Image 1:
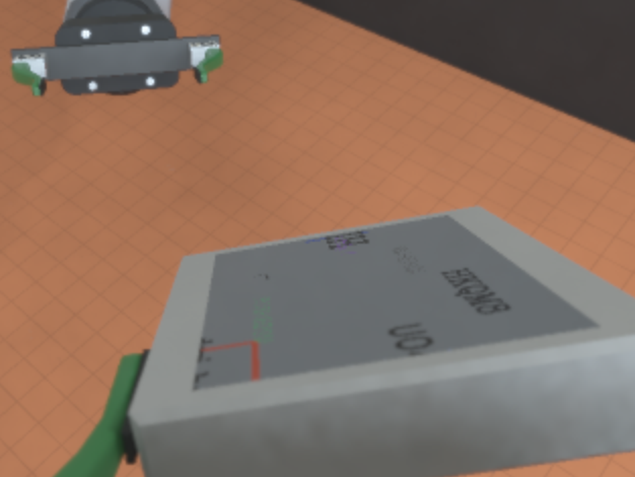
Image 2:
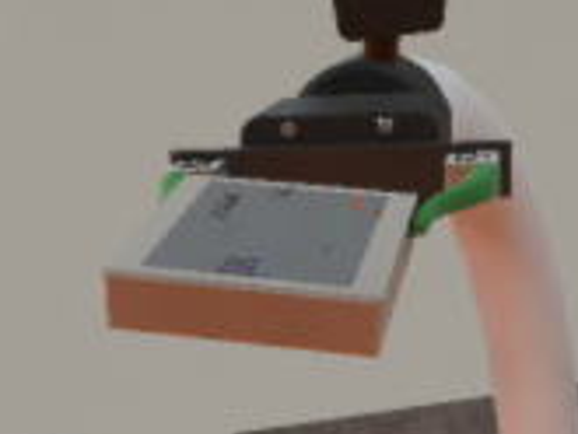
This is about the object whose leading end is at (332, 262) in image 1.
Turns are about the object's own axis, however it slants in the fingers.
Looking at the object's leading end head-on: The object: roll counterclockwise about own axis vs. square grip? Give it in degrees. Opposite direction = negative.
-6.5

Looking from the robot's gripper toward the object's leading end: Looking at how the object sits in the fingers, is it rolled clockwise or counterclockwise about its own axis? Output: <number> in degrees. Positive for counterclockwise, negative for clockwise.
6.5

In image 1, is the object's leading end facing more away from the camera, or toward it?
away
